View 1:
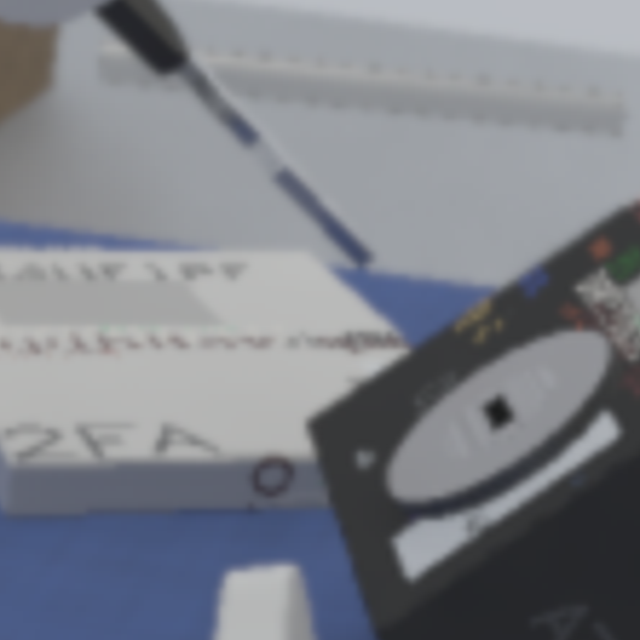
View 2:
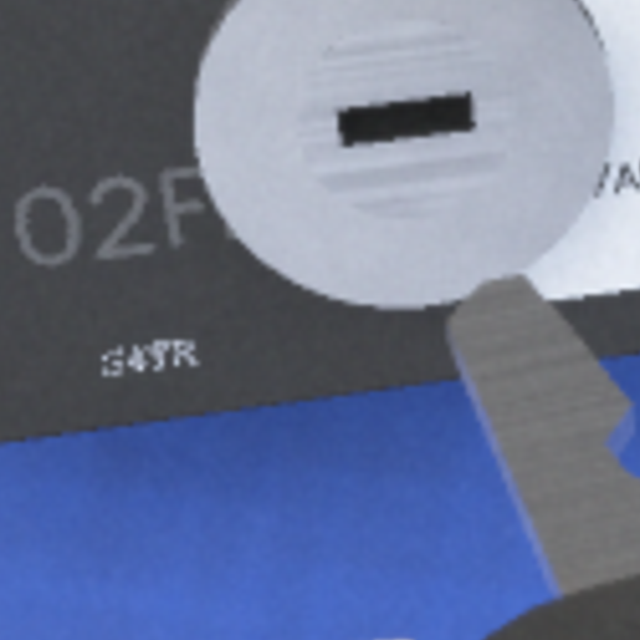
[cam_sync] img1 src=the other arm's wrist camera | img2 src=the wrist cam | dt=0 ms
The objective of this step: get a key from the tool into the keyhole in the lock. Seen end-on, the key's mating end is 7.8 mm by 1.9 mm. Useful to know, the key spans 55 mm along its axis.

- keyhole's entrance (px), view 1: (498, 413)
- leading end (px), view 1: (365, 259)
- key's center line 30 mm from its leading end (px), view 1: (171, 50)
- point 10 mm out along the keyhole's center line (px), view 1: (446, 337)
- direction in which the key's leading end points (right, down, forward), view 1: [0.56, 0.72, 0.41]
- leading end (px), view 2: (503, 291)
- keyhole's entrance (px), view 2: (406, 119)
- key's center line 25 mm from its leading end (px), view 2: (618, 542)
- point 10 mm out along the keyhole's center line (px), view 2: (411, 181)
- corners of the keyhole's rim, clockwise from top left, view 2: (335, 109), (471, 91), (475, 129), (341, 147)
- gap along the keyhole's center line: 23.1 mm
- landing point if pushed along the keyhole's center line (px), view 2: (482, 137)
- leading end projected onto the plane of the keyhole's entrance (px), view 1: (490, 438)
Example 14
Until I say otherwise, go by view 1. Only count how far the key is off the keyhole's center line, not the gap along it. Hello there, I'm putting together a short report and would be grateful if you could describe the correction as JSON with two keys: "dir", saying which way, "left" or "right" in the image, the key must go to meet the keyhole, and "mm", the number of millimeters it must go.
{"dir": "right", "mm": 2.2}
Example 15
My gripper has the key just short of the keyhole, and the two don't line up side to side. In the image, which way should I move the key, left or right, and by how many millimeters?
Right, 2.2 mm
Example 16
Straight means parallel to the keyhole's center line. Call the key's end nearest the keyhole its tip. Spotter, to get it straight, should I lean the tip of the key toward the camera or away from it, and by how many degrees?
Toward the camera, 9°
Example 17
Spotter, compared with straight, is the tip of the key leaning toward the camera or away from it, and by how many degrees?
Away from the camera, 9°
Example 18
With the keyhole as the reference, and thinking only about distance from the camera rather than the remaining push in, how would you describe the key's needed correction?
Further from the camera
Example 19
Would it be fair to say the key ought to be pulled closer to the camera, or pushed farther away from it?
pushed
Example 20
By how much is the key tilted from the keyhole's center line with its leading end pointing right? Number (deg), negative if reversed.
7
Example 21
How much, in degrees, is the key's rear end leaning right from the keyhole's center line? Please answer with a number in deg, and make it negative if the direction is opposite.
-7
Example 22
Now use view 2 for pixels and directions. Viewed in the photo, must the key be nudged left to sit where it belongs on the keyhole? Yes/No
Yes
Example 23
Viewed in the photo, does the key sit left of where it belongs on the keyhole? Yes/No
No
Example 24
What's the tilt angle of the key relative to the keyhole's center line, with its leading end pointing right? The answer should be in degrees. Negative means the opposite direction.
-9
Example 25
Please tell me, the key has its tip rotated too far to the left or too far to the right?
Too far to the left.
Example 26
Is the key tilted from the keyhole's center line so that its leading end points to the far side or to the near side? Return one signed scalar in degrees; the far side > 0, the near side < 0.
-7
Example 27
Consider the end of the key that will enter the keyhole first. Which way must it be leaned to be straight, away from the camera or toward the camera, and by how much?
Away from the camera, 7°
